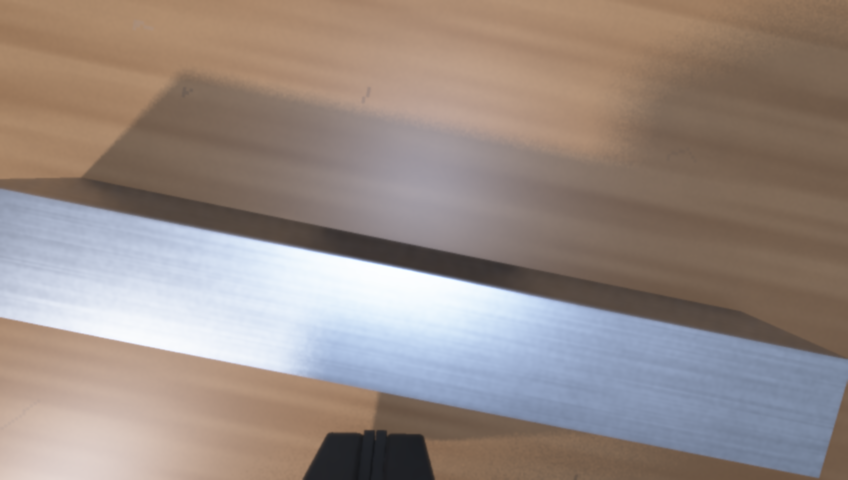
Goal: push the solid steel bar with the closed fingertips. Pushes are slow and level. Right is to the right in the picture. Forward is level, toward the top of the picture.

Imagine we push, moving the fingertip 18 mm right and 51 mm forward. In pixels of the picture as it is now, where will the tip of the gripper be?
[481, 171]

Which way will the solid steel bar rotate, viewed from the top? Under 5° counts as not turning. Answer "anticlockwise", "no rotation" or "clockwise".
anticlockwise
